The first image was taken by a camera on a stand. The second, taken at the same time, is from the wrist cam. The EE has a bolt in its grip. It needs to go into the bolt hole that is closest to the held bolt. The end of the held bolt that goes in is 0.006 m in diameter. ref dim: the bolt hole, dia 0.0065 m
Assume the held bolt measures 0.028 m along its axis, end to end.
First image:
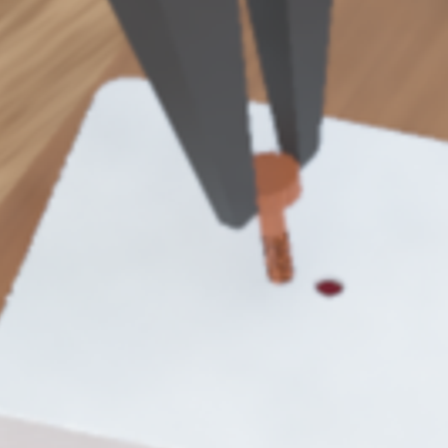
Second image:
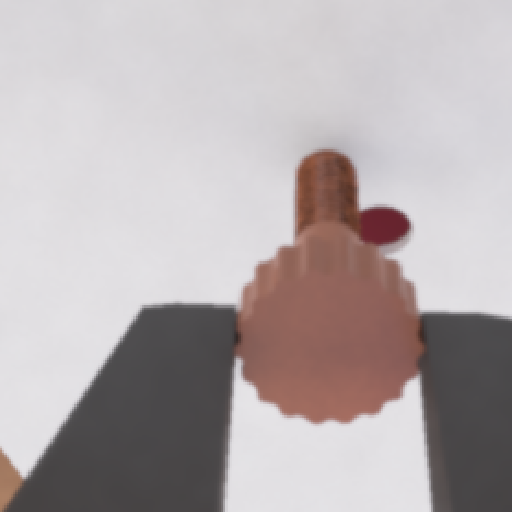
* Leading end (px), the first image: (281, 276)
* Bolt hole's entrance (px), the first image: (329, 286)
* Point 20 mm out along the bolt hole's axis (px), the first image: (333, 220)
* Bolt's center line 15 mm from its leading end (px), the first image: (272, 222)
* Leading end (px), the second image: (326, 176)
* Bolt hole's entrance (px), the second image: (380, 230)
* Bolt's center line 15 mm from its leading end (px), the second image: (327, 260)
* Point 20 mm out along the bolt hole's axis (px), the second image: (386, 379)
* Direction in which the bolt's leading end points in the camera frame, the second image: [-0.01, -0.53, 0.85]
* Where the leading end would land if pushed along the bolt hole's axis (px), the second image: (326, 160)
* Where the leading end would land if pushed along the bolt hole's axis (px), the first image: (281, 284)

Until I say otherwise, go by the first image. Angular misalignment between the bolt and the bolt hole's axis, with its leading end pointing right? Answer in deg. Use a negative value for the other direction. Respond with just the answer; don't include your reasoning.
9

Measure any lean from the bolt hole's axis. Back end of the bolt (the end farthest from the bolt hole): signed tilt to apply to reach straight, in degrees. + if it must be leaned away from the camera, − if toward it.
-6°

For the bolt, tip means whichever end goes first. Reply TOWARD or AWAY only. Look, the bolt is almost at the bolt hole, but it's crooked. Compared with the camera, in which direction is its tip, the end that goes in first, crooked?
TOWARD

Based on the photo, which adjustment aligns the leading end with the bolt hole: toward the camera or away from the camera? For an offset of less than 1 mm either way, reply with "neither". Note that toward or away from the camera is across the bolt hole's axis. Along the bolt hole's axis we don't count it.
neither

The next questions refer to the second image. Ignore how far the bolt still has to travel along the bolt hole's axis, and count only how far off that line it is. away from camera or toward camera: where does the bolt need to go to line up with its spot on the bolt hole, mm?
away from camera, 8.8 mm
